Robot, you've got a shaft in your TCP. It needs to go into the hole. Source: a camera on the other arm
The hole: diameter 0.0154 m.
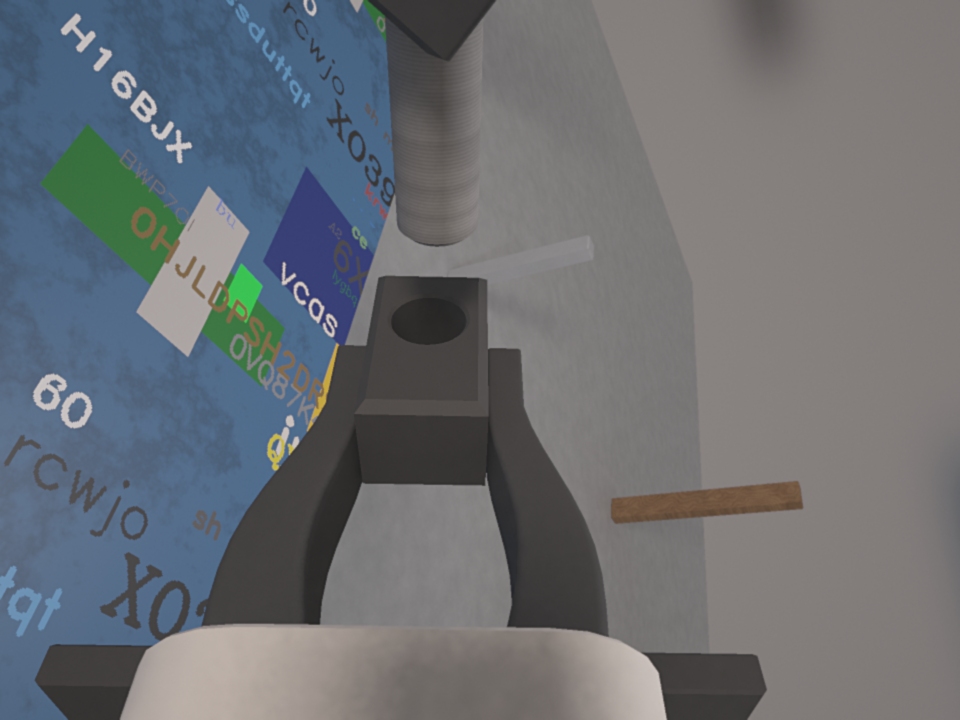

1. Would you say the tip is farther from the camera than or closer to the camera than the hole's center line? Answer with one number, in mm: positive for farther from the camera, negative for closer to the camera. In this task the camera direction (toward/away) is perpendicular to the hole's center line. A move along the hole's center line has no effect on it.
-0.7
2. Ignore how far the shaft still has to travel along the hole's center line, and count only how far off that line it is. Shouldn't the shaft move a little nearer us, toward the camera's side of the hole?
No
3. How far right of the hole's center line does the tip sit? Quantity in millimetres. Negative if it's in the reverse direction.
2.1
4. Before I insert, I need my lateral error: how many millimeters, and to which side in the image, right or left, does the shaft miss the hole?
2.1 mm, right
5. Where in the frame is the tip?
(437, 229)
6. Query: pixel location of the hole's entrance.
(428, 317)
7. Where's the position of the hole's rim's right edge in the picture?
(466, 317)
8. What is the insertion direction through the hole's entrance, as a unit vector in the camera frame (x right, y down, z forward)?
[-0.02, 0.74, 0.67]
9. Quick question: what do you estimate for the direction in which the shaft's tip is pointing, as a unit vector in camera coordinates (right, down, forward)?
[-0.02, 0.74, 0.67]
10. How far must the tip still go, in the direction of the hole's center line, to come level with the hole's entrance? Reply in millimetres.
21.3 mm
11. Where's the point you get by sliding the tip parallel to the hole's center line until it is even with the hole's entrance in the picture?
(439, 319)
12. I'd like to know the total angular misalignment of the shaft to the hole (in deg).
0°
